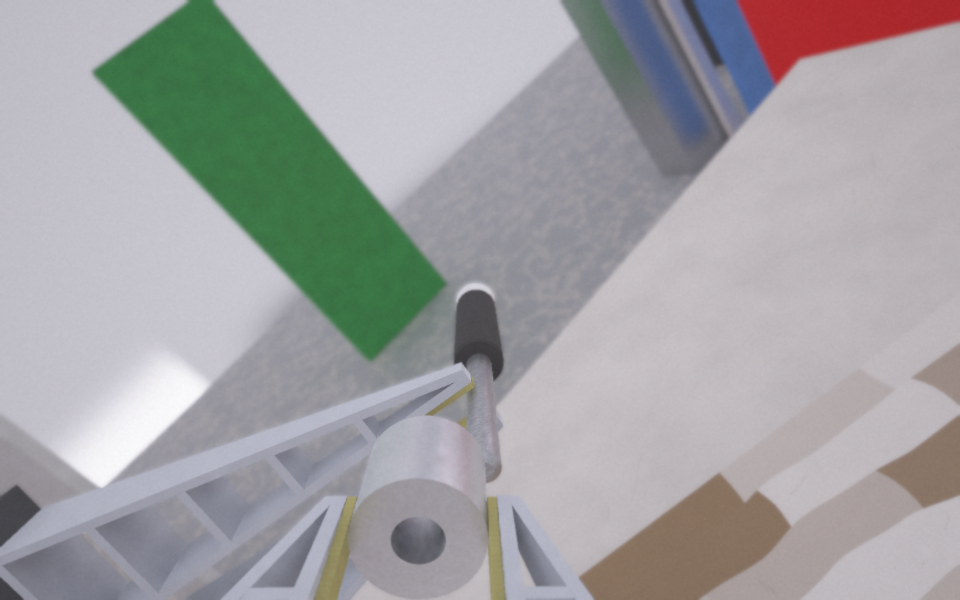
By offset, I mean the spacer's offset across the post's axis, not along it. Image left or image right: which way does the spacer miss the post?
Image left
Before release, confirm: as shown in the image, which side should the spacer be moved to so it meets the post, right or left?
Right
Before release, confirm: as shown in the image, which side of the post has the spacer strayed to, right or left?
Left
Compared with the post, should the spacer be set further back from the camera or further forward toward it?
Further back
